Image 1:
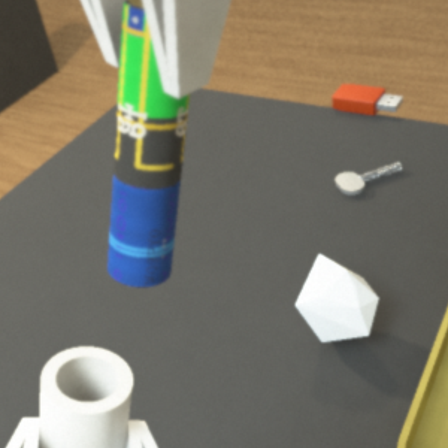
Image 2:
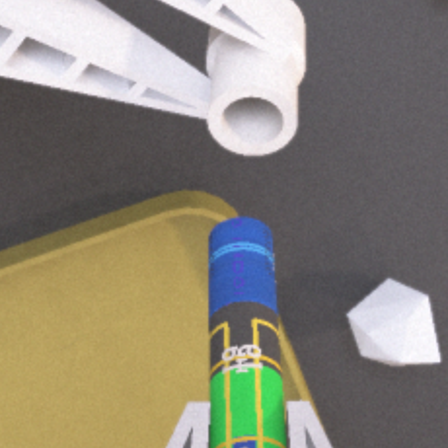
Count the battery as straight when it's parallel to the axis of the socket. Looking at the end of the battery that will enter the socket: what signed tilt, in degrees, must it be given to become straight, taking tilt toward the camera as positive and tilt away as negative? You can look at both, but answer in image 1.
-4.7°
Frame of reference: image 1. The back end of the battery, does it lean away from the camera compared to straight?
Yes
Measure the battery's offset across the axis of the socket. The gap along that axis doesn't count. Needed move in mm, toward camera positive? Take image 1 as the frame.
4.5 mm
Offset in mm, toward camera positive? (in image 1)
-4.5 mm
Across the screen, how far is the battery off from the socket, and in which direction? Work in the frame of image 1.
7.1 mm to the right
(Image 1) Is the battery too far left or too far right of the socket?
right
